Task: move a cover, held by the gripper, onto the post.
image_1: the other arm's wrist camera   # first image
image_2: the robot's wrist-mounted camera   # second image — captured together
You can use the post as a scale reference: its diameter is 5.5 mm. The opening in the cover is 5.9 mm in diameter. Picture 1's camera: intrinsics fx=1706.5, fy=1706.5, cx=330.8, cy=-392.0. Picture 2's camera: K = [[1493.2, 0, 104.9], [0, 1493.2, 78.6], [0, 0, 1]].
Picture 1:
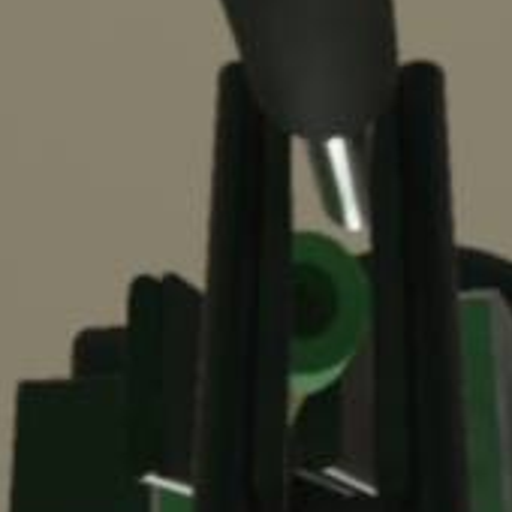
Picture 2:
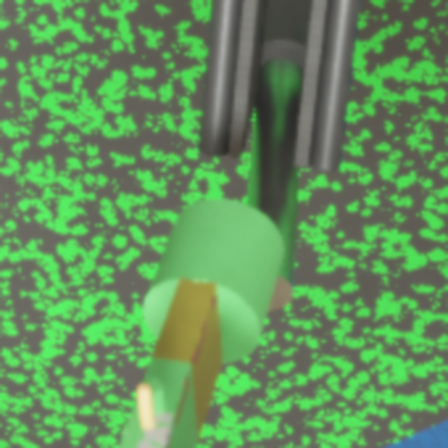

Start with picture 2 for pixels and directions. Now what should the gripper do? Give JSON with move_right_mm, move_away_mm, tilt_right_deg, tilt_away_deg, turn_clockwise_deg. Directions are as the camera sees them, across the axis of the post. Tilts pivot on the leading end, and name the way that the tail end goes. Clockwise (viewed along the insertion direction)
{"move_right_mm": 4.1, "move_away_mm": 8.0, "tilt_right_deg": 9, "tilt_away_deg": 0, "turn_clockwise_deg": 0}
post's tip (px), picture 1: (352, 194)
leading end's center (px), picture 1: (303, 300)
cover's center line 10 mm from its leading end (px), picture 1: (293, 322)
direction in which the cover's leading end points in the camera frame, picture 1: [0.09, -0.53, -0.84]
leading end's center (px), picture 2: (228, 239)
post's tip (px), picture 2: (266, 292)
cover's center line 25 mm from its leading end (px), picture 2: (162, 439)
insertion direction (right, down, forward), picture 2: [0.13, -0.63, 0.77]
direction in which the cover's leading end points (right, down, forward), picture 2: [0.29, -0.60, 0.74]
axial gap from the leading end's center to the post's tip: 1.0 mm
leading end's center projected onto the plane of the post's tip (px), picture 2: (229, 232)
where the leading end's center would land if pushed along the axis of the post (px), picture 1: (302, 298)
